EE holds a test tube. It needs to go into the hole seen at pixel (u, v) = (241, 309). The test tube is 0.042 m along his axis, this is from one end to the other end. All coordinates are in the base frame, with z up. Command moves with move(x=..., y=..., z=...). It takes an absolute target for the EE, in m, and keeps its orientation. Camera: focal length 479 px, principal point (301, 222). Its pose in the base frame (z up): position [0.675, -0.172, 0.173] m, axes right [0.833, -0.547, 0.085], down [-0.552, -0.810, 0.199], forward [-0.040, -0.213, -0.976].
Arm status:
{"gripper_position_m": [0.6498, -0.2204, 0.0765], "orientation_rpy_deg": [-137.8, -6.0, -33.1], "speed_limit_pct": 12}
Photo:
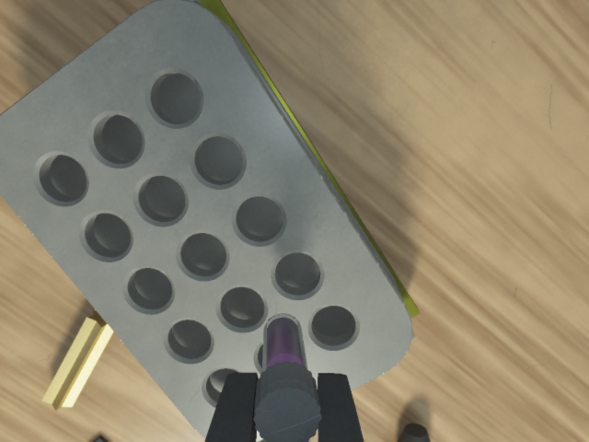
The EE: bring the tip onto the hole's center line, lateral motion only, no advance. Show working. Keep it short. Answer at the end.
Now at [0.6498, -0.2204, 0.0765]
Move by [-0.0125, 0.0062, -0.0016]
x: 0.6498 - 0.0125 = 0.6373
y: -0.2204 + 0.0062 = -0.2142
z: 0.0765 - 0.0016 = 0.0749
So: move(x=0.6373, y=-0.2142, z=0.0749)
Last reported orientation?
[-137.8, -6.0, -33.1]
